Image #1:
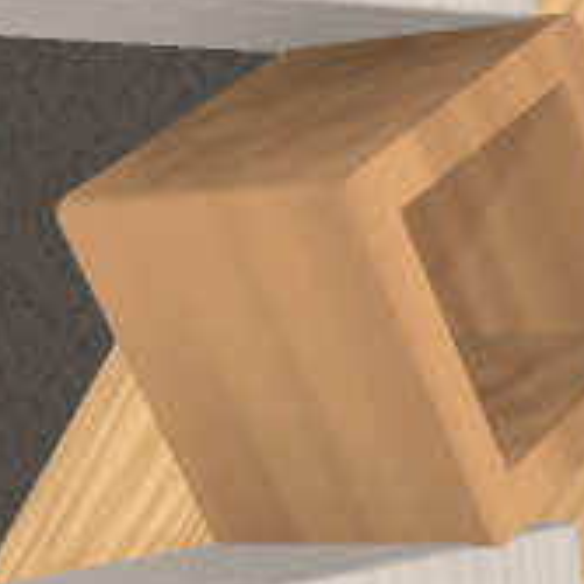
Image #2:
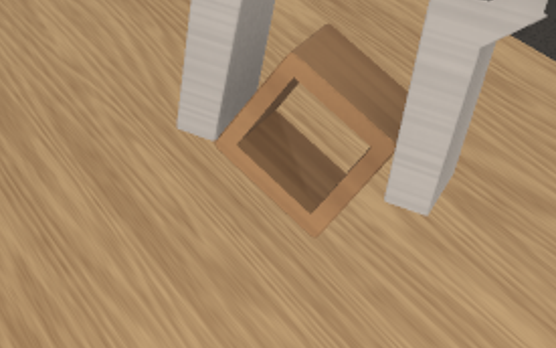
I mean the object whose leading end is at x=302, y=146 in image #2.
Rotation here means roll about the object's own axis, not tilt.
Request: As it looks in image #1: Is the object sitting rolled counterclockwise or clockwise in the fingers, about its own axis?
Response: counterclockwise
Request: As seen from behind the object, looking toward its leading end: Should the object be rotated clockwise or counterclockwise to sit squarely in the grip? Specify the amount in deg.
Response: clockwise, 26°
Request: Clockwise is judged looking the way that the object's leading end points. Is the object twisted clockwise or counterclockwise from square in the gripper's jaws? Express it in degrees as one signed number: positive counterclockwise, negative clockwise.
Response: 26
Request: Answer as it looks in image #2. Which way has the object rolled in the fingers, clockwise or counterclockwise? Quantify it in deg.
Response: clockwise, 26°
